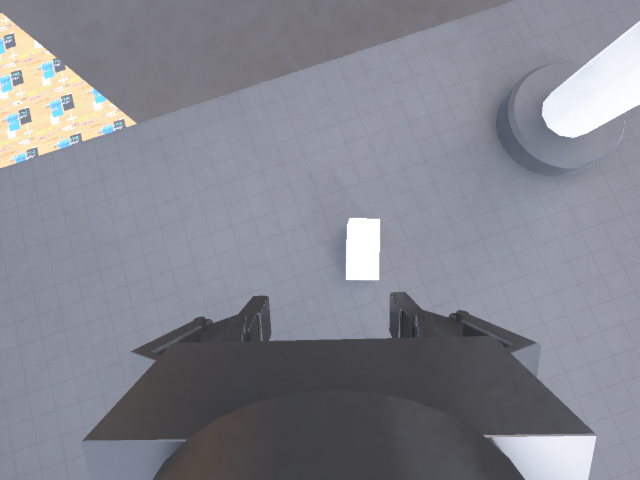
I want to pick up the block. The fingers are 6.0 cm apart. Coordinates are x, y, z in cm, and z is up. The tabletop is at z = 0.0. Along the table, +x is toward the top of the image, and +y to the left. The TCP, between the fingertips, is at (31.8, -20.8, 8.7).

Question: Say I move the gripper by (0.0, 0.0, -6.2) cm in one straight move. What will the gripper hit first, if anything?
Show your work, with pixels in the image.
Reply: Path of the gripper's tip: (329, 313) to (329, 303)
Height above the table: 8.7 cm to 2.5 cm
Nothing is in the way.
Answer: Nothing
